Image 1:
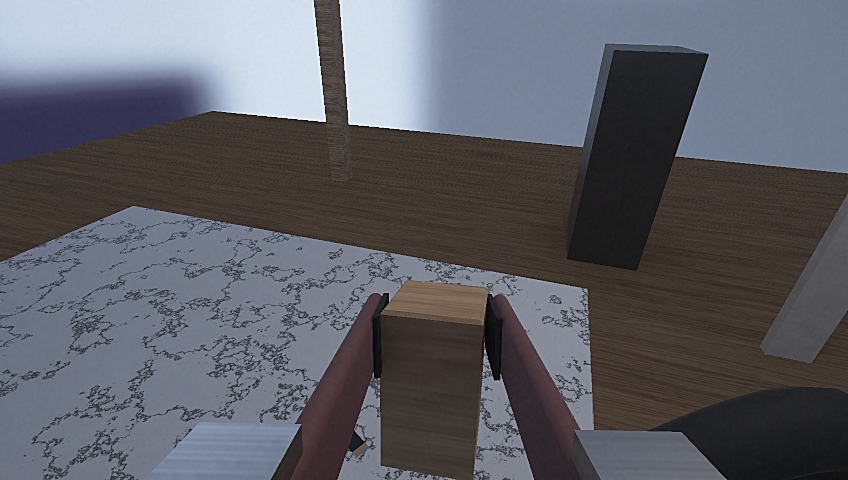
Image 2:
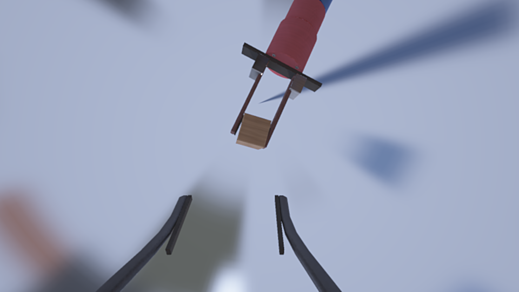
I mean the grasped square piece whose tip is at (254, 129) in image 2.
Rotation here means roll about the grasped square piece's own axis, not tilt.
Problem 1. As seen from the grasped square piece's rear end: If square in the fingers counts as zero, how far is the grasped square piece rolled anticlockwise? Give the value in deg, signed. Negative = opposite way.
-10
